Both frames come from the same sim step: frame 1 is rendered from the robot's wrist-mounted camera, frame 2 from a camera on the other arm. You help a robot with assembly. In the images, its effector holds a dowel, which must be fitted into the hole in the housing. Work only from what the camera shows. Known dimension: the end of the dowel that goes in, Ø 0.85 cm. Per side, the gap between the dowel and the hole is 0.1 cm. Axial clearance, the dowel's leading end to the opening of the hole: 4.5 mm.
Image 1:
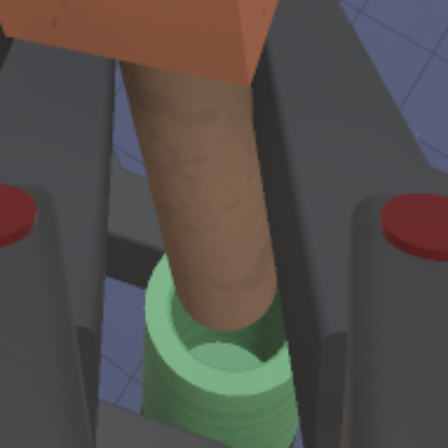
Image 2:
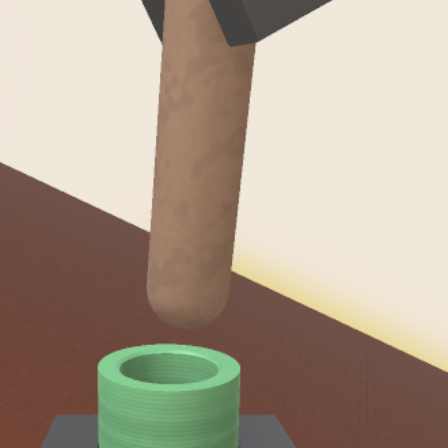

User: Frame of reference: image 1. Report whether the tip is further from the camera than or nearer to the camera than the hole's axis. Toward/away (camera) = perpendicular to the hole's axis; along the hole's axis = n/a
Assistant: nearer
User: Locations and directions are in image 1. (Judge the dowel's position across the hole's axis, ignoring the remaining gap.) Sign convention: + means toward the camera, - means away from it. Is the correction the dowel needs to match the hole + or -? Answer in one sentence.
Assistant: The correction is -.
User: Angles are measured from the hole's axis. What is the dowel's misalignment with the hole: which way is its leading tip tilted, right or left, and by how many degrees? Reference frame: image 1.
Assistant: Right, 8 degrees
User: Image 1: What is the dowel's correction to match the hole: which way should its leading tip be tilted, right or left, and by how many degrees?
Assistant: Left, 8 degrees
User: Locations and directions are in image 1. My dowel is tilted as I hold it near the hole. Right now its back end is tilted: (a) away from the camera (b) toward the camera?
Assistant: b
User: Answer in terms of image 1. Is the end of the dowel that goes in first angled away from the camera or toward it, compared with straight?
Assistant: away
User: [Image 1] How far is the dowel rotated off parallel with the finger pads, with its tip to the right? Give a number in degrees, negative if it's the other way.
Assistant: +9
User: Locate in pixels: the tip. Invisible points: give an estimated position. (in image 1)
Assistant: (229, 299)
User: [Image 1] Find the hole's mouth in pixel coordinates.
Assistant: (232, 307)
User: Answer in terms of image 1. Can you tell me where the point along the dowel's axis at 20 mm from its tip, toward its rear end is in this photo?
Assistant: (205, 172)
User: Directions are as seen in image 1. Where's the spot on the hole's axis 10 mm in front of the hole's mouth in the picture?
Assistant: (239, 249)
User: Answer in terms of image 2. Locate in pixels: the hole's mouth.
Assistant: (168, 365)
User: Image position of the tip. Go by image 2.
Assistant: (184, 325)
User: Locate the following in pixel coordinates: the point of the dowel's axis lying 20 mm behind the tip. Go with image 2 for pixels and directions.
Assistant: (200, 135)
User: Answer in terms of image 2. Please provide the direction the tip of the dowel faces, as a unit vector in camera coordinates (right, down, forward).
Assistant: [-0.06, 0.92, 0.38]
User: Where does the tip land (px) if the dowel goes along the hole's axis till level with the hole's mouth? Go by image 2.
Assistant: (183, 365)
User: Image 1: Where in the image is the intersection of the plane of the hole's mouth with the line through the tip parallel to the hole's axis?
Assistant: (226, 324)
